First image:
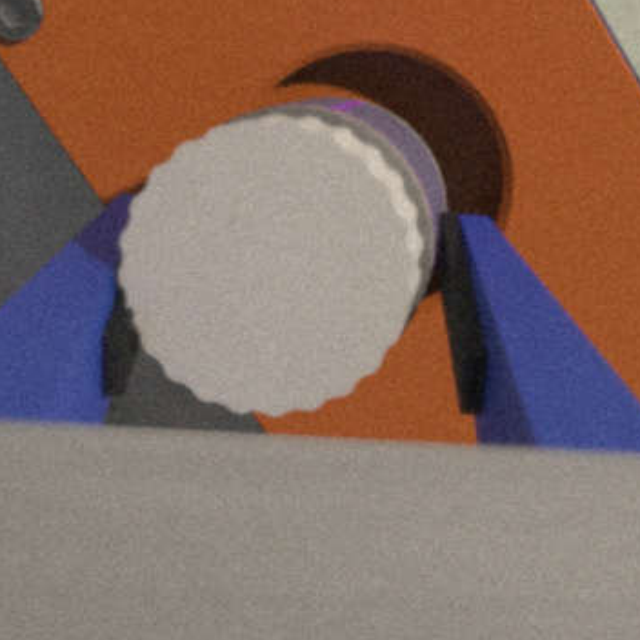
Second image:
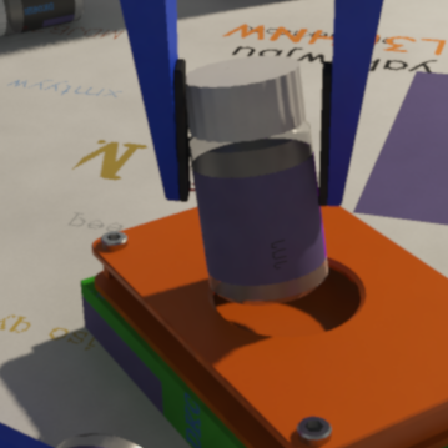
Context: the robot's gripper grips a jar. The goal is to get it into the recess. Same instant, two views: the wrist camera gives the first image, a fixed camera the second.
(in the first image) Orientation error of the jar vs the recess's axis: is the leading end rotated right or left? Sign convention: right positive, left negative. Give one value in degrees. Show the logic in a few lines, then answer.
Leading end at [336, 207]
30 mm back along its center line: [299, 239]
If it were straight, that would be at [334, 286]
The difference has a component of 34.1 px left
At about 9.94 px/mm, that's 34.1 / 9.94 = 3.4 mm
Its tail end leans asin(3.4 / 30) = 7° that way, so its leading end points right
Answer: 7
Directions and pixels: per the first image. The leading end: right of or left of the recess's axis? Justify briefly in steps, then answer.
Leading end at [336, 207], recess at [368, 187]
Gap along the axis ≈ 3.3 mm
Pushed straight in, it lands at [336, 200]
Its miss has a component of 31.5 px left
Scale that way ≈ 8.05 px/mm
Offset = 31.5 / 8.05 = 3.9 mm
Answer: Left
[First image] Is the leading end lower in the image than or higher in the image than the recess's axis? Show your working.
Leading end at [336, 207], recess at [368, 187]
Gap along the axis ≈ 3.3 mm
Pushed straight in, it lands at [336, 200]
Its miss has a component of 13.6 px down in the image
Scale that way ≈ 7.79 px/mm
Offset = 13.6 / 7.79 = 1.7 mm
Answer: Lower
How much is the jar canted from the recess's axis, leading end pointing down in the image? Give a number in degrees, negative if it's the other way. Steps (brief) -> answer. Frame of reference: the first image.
Leading end at [336, 207]
30 mm back along its center line: [299, 239]
If it were straight, that would be at [334, 286]
The difference has a component of 44.9 px up in the image
At about 9.48 px/mm, that's 44.9 / 9.48 = 4.7 mm
Its tail end leans asin(4.7 / 30) = 9° that way, so its leading end points down in the image
Answer: 9
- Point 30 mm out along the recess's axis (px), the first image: [372, 259]
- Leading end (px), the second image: [269, 283]
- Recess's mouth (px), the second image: [286, 291]
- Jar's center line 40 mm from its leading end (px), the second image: [246, 115]
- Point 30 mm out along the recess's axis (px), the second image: [286, 175]
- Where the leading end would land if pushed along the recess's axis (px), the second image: [269, 295]
